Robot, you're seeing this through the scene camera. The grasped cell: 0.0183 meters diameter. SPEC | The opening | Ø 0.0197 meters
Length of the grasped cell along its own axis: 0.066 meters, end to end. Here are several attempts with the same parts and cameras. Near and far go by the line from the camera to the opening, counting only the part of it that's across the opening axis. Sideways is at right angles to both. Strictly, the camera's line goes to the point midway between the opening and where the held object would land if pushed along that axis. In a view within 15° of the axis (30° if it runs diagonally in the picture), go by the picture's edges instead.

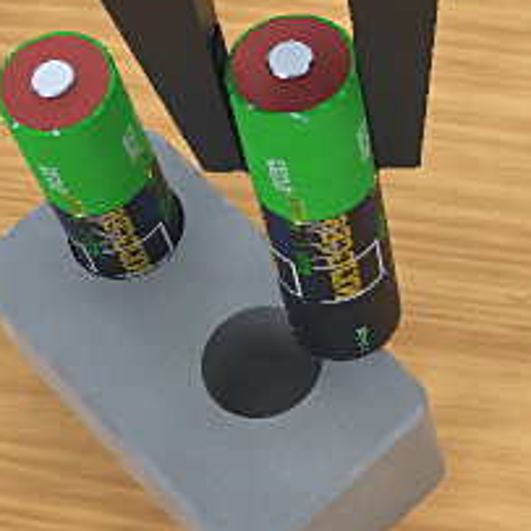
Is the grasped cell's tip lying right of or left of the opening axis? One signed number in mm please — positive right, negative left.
15.1
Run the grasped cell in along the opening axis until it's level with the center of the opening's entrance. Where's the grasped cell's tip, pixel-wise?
(346, 315)

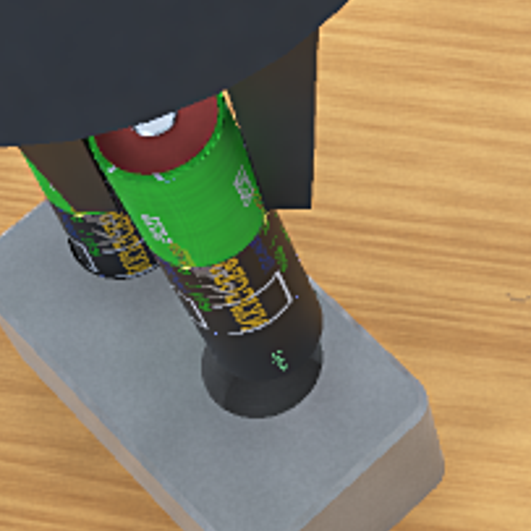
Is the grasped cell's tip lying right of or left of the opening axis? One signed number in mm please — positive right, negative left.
2.6
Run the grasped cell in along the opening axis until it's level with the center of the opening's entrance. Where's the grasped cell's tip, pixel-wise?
(277, 356)

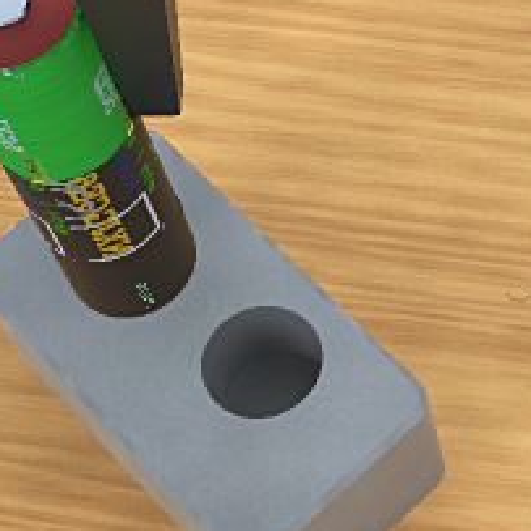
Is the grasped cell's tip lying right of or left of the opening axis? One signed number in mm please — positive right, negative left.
-11.1
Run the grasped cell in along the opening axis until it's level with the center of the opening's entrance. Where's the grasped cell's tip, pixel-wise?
(194, 382)

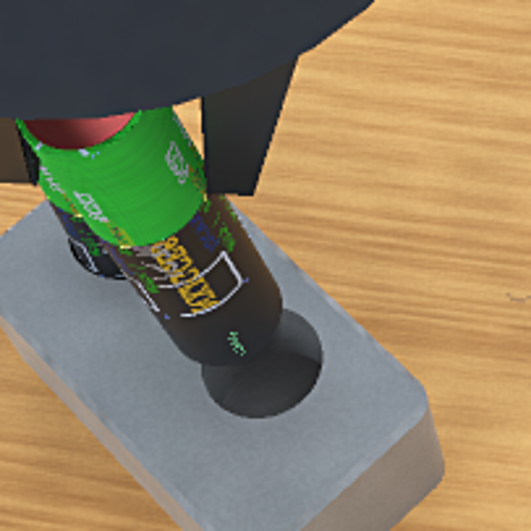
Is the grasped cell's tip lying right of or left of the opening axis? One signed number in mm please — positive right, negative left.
-2.2
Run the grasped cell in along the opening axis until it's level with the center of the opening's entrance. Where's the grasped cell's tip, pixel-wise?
(240, 346)

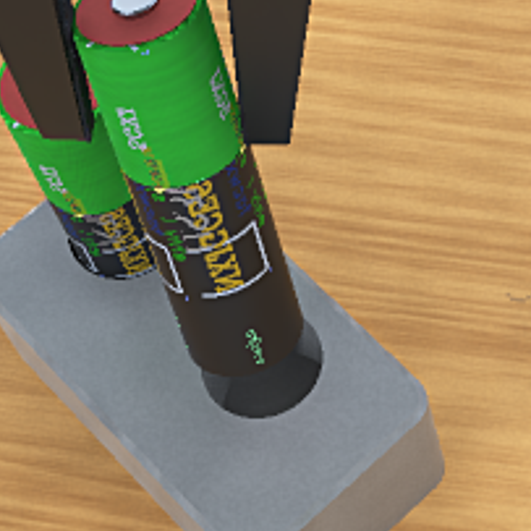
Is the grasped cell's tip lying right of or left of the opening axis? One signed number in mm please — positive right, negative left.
-0.6
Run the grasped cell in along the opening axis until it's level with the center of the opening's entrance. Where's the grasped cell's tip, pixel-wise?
(261, 371)

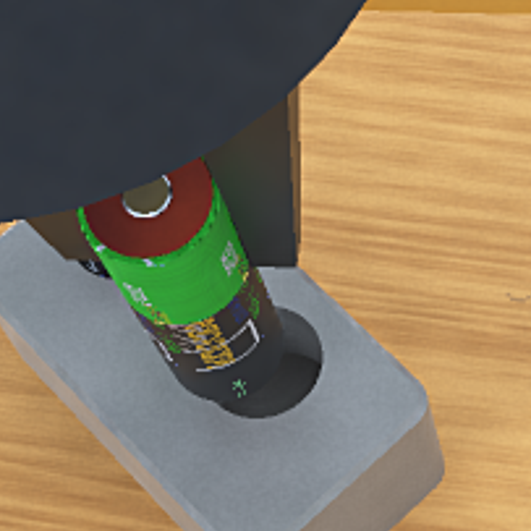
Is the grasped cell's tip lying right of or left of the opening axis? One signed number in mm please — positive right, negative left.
-4.1
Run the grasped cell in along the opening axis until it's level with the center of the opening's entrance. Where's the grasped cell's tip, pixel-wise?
(239, 374)

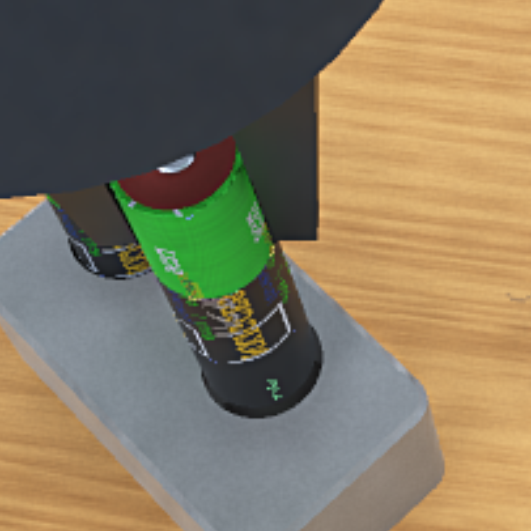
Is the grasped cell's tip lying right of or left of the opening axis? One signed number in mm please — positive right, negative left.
0.0
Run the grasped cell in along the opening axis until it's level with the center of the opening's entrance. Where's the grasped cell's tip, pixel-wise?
(261, 361)
